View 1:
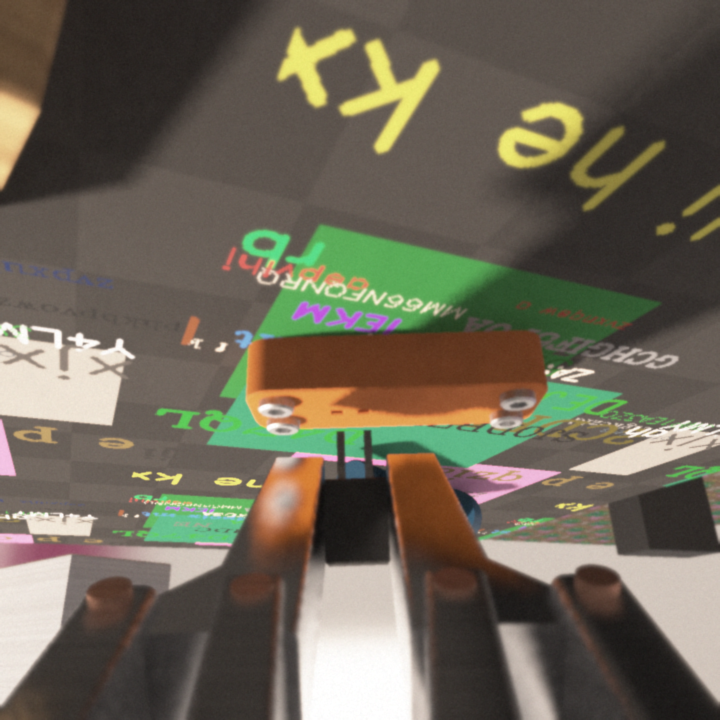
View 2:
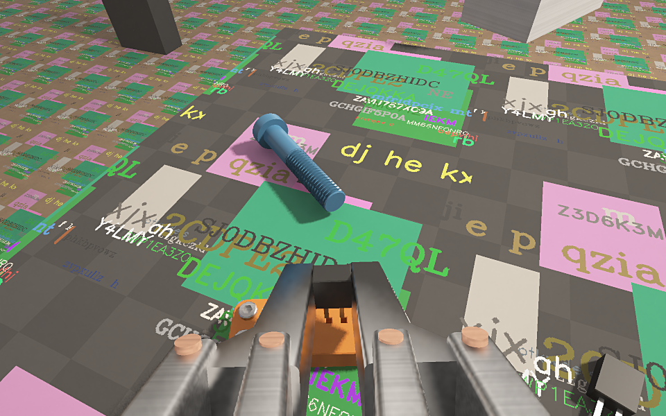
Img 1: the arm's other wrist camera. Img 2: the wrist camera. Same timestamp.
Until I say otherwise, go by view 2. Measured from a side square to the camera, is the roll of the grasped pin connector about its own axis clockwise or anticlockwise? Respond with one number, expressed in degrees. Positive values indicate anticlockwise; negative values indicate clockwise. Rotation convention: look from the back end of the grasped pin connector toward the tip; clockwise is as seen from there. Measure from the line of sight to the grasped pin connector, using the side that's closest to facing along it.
-2
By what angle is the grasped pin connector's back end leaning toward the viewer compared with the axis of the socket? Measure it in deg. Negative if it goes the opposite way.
-3
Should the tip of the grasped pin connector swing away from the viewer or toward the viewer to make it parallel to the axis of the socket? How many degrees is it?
Away, 3°
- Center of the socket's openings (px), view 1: [350, 412]
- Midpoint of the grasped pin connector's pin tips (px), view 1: [353, 431]
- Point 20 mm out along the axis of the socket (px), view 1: [353, 517]
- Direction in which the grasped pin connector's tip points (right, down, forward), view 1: [-0.03, -0.93, 0.37]
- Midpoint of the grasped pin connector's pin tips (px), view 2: [334, 316]
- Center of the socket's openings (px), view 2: [336, 320]
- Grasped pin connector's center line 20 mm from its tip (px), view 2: [332, 280]
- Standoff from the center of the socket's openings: 4.1 mm
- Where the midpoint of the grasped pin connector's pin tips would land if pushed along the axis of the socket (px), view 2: [334, 321]
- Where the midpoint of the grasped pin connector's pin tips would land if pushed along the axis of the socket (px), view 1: [353, 411]
